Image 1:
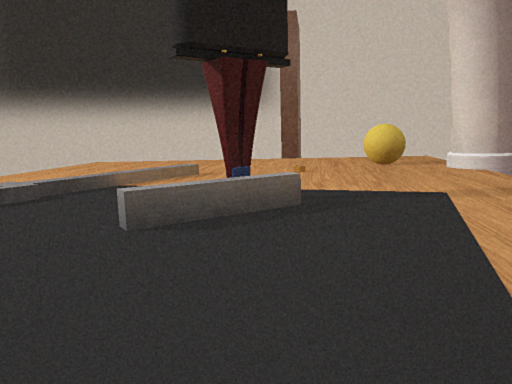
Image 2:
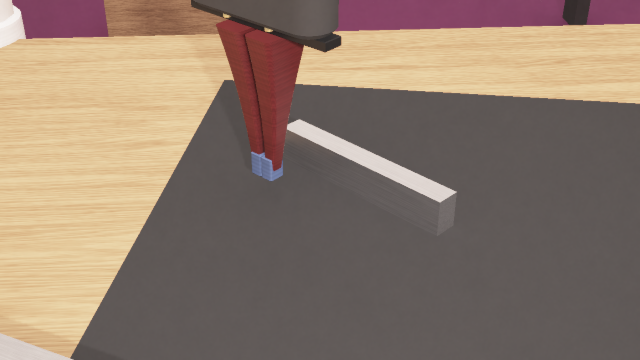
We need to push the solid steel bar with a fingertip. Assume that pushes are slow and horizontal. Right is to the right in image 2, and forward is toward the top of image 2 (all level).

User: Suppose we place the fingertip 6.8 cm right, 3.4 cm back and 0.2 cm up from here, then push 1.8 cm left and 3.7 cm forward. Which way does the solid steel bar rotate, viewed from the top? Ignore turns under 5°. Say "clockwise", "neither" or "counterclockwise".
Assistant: neither
